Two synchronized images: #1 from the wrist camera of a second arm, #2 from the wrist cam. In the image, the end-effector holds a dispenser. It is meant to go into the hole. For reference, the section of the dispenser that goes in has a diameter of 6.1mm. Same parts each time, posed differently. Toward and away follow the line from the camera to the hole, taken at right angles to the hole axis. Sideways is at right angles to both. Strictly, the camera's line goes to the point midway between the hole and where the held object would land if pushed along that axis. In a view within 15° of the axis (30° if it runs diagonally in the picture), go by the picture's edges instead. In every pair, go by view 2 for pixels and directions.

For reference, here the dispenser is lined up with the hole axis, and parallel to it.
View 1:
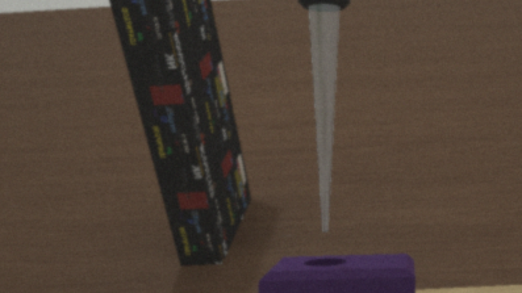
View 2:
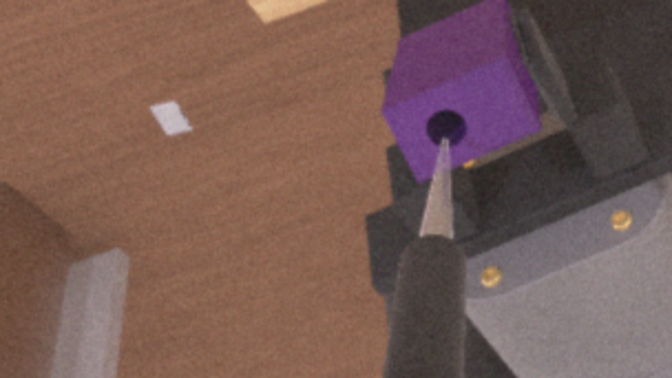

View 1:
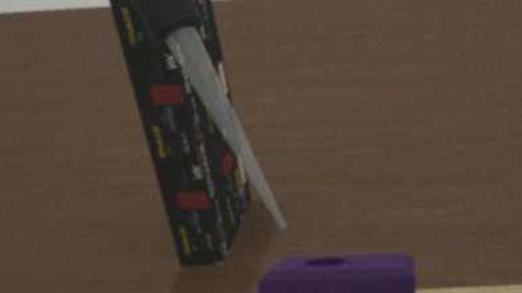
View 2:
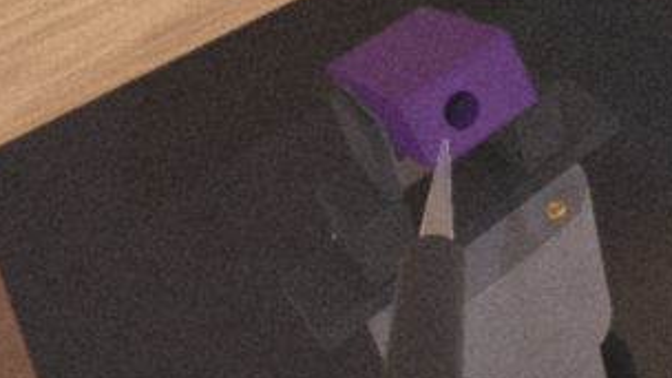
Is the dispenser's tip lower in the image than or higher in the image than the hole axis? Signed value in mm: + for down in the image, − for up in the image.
+6.7
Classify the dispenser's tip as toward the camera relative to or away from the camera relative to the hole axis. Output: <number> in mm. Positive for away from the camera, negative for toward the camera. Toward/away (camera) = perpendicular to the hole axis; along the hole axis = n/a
-3.8
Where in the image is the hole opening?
[461, 110]

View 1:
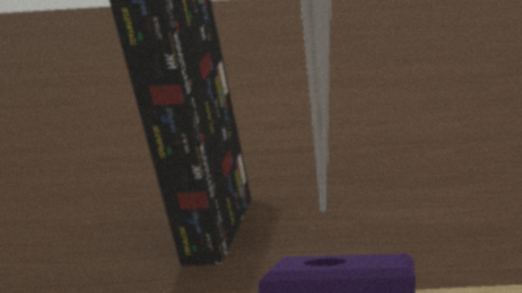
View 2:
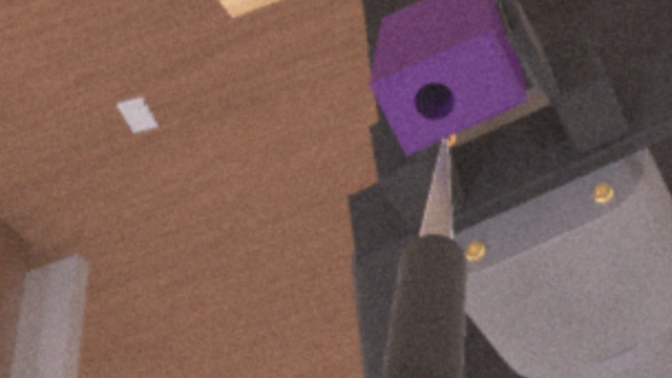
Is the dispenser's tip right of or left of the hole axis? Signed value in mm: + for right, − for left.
+2.3
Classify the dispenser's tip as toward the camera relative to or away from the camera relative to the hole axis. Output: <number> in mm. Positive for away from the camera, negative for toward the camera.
+4.0
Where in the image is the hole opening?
[434, 101]

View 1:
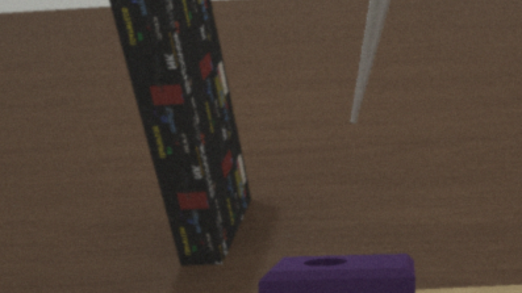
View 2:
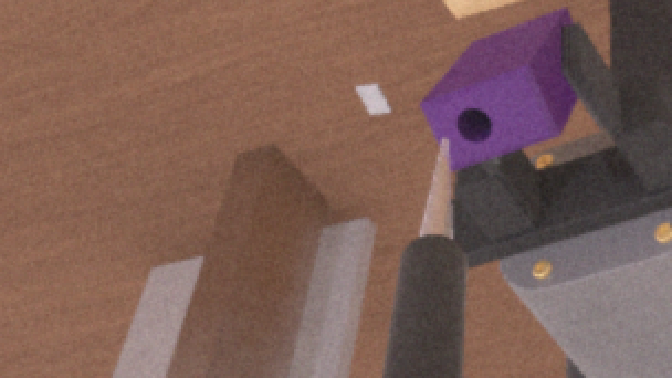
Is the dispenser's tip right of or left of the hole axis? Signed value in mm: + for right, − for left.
+1.8
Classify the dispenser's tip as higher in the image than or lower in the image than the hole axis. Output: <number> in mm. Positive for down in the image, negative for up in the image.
-8.1
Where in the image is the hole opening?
[474, 125]
